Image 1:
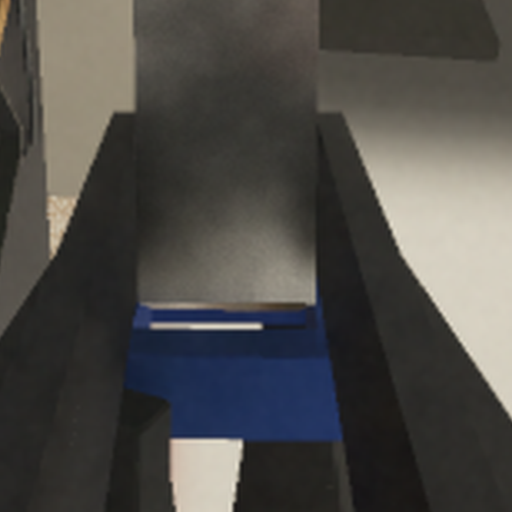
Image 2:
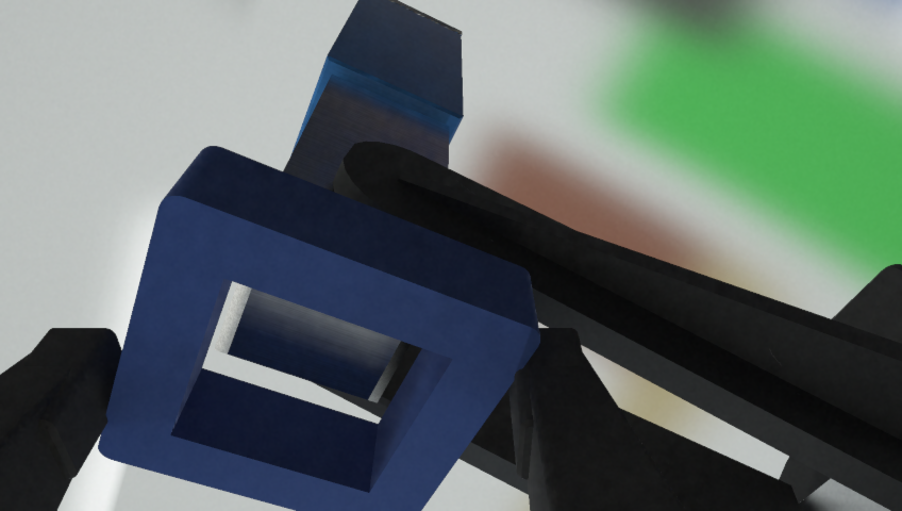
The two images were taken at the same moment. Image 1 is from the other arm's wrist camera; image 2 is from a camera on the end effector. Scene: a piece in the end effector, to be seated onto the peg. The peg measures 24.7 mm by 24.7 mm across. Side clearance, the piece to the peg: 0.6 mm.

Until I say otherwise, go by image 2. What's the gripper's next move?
It's lined up and straight, so guide it straight on.
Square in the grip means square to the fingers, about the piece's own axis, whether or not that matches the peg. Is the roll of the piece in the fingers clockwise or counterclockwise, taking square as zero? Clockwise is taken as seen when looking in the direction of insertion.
Clockwise
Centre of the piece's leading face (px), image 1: [226, 289]
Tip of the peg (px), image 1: [228, 280]
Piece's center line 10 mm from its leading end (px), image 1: [226, 351]
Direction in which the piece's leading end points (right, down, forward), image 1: [0.00, -0.99, -0.13]
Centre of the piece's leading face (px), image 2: [322, 333]
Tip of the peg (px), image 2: [323, 326]
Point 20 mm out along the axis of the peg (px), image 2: [291, 445]
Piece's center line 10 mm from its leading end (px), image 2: [308, 387]
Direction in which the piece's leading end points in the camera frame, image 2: [0.00, -0.54, 0.84]
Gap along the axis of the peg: 1.5 mm
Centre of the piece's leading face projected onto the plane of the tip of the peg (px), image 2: [324, 325]
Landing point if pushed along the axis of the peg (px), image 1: [226, 280]
